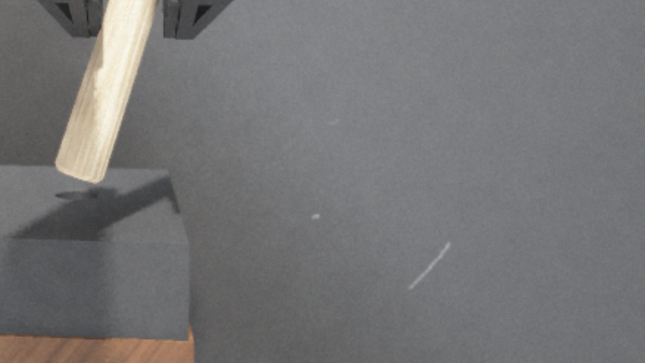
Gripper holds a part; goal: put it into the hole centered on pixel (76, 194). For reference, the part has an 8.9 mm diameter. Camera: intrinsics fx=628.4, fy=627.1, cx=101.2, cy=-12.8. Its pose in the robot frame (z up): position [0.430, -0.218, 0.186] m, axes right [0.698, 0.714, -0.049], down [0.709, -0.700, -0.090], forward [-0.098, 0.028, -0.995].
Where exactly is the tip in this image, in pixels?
(77, 176)
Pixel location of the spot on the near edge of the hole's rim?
(76, 199)
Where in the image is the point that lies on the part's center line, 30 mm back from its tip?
(128, 17)
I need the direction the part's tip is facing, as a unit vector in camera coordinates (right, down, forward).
[-0.31, 0.93, -0.21]
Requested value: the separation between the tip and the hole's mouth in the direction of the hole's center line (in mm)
9.9 mm
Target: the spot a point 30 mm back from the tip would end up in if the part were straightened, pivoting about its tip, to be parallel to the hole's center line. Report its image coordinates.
(80, 7)
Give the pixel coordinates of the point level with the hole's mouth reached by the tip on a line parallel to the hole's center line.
(76, 233)
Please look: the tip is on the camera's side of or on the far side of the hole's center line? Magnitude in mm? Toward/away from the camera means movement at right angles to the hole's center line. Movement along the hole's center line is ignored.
Camera's side, 29.0 mm
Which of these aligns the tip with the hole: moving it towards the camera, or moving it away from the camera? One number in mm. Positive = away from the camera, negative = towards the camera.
29.0
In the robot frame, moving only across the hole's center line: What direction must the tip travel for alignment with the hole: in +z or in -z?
-z
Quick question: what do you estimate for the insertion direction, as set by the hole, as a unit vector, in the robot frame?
[0.70, -0.71, 0.00]
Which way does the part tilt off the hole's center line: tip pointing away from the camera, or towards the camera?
Towards
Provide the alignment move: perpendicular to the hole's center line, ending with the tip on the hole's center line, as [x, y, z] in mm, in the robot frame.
[-1.7, -1.7, -28.9]
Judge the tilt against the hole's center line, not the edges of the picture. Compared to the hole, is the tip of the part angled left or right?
Left.
